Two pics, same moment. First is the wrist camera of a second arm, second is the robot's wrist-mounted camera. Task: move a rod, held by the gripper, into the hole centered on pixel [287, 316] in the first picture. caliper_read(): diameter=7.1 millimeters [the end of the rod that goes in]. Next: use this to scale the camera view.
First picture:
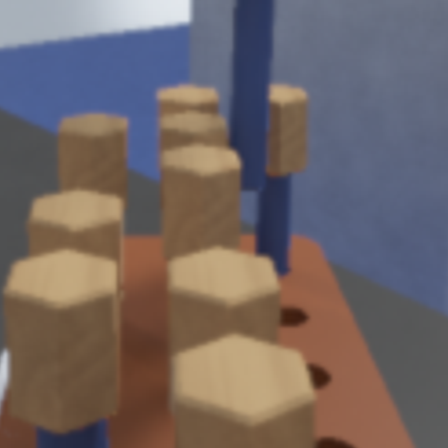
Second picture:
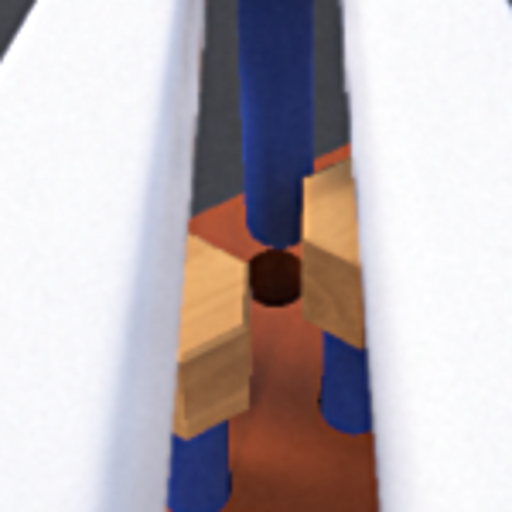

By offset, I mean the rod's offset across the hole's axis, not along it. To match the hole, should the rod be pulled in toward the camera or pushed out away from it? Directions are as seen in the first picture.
Pulled in

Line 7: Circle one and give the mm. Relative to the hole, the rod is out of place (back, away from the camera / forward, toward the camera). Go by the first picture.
Back, away from the camera, 2.5 mm

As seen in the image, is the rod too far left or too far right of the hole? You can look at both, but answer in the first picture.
Too far left

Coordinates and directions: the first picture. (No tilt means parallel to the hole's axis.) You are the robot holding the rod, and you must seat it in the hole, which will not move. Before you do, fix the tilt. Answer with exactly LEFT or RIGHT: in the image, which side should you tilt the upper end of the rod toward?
LEFT

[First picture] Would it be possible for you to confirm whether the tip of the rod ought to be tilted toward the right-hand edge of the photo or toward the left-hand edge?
It ought to be tilted toward the right-hand edge.

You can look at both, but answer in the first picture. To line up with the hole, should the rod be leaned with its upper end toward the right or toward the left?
Its upper end should be leaned toward the left.
